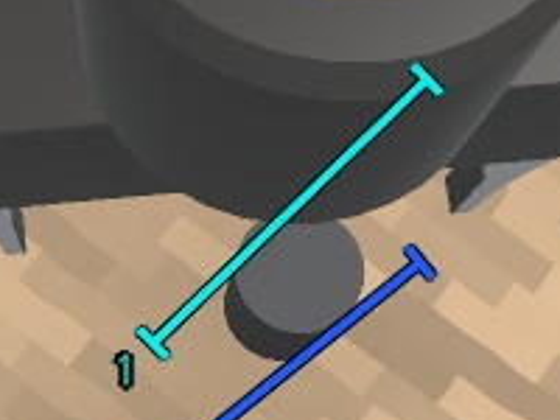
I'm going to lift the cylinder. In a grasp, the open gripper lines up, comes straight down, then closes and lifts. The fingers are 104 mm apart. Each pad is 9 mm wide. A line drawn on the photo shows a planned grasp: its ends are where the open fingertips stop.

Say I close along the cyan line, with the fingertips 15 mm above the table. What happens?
A finger catches its edge, and pushes it aside.
